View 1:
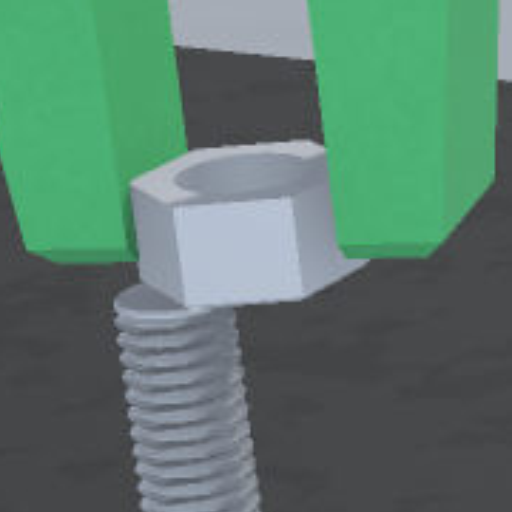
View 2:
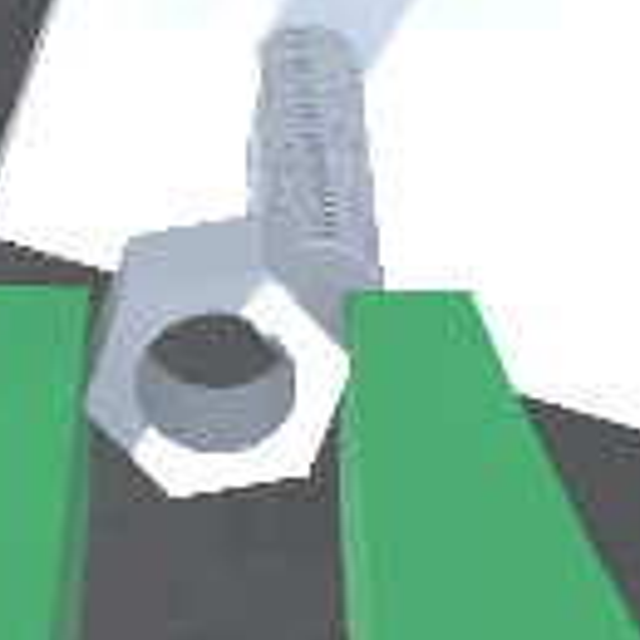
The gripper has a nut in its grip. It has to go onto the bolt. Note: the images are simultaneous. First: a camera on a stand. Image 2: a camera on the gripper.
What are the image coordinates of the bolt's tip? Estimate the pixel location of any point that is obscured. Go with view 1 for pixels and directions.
x=172, y=293
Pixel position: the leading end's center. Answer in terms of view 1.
x=255, y=274
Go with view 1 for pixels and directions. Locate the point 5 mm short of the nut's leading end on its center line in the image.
x=245, y=200
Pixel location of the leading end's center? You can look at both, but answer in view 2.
x=217, y=320
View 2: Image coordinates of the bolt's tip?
x=317, y=304
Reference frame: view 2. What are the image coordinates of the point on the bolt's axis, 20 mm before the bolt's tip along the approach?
x=329, y=508
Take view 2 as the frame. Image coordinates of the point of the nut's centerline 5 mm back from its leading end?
x=217, y=367
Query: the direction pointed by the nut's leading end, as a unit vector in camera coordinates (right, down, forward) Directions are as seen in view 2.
[0.00, -0.36, 0.93]
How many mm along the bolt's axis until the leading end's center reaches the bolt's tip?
1.0 mm
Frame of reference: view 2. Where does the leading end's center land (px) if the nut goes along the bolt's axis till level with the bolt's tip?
x=217, y=311
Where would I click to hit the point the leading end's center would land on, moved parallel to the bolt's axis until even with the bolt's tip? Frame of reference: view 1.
x=256, y=289
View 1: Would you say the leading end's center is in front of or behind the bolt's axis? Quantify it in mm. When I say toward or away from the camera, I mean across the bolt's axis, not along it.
In front, 1.5 mm
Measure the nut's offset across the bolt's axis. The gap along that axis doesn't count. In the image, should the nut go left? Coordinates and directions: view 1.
Yes
